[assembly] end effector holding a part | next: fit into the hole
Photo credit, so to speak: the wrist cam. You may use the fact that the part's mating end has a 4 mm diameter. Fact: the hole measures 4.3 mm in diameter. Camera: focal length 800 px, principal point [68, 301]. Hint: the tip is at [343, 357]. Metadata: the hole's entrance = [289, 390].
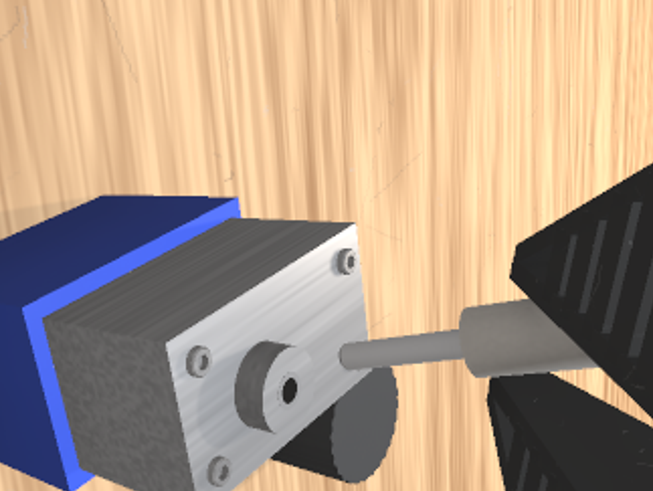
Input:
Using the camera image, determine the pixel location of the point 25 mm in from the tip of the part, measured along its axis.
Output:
[532, 335]
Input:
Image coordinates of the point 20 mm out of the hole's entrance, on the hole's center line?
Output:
[410, 418]
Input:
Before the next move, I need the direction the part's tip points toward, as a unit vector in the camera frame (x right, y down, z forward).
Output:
[-0.70, 0.16, 0.70]
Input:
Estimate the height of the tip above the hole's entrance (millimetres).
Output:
11.3 mm
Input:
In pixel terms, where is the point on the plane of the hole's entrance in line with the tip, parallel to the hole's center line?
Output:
[277, 345]
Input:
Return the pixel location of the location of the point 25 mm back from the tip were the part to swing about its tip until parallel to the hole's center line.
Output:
[529, 390]
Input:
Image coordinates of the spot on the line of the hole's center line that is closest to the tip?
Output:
[354, 405]
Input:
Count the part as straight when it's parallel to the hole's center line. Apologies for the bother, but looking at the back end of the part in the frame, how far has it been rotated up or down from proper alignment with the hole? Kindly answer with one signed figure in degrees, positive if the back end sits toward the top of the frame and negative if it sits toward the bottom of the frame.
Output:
+16°
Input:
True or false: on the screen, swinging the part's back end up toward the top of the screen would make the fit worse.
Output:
True
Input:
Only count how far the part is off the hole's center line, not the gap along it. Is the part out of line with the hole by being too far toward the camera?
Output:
Yes
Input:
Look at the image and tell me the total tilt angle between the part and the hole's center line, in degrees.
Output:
16 degrees
